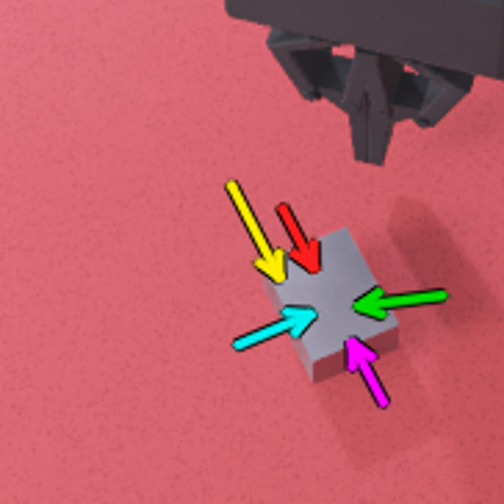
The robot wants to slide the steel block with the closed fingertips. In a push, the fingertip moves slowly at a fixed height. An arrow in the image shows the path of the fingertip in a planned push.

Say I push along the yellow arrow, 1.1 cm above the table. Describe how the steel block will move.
It slides, and turns counterclockwise by about 15° (seen from above).
